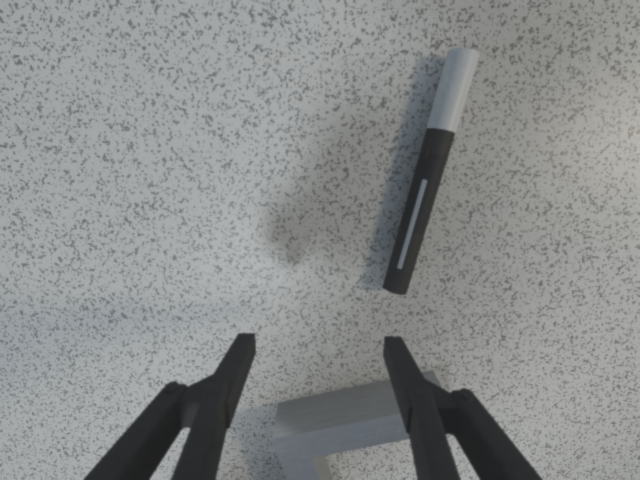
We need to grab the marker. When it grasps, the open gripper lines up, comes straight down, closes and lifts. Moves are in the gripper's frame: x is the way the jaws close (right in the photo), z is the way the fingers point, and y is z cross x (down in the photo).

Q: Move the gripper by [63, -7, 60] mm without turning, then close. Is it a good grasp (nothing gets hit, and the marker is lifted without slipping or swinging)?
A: Yes.

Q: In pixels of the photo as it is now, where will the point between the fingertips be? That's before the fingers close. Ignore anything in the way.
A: [416, 283]

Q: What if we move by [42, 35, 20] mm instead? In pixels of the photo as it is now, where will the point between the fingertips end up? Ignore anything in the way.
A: [393, 380]

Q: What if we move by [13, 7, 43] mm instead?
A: [341, 312]

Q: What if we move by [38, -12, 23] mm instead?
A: [391, 300]

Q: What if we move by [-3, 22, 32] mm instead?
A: [315, 345]

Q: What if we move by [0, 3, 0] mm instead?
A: [319, 351]

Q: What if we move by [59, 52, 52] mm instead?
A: [406, 368]

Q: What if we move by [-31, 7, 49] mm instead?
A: [272, 306]

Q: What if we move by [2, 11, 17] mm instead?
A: [324, 344]
